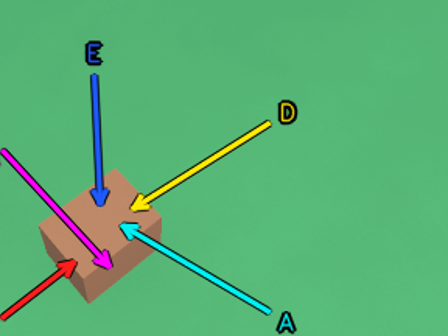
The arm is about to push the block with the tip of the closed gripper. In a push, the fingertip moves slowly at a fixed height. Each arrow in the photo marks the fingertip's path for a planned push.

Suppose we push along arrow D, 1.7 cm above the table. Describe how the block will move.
It slides along with almost no turn.
